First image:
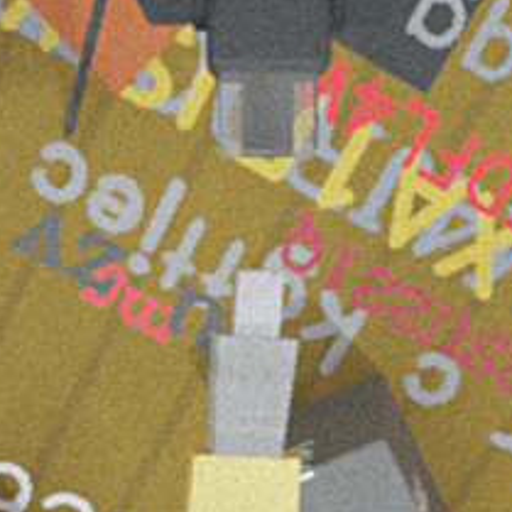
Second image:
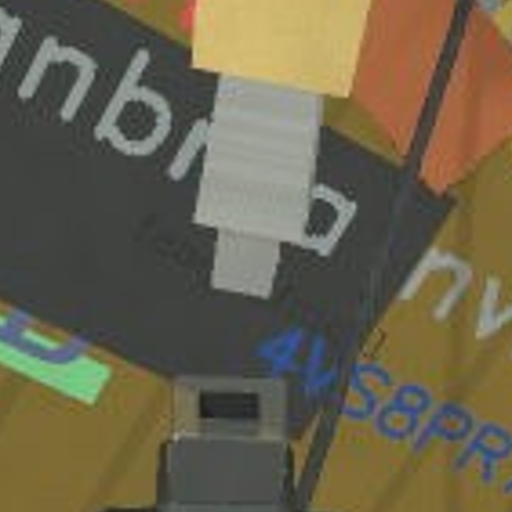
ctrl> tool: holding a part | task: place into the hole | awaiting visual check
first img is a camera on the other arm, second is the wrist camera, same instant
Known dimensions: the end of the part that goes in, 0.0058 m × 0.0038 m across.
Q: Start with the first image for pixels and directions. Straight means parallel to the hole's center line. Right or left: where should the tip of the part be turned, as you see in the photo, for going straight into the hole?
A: left

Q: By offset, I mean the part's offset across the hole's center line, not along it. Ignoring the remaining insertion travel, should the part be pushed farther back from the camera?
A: No.

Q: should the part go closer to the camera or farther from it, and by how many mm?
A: closer to the camera, 2.1 mm

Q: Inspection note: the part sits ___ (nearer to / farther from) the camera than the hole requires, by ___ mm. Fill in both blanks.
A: Farther from, 2.1 mm

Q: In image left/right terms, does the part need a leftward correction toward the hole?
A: No

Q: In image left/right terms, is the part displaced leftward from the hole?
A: Yes

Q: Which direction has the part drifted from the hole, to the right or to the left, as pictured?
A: It has drifted to the left.
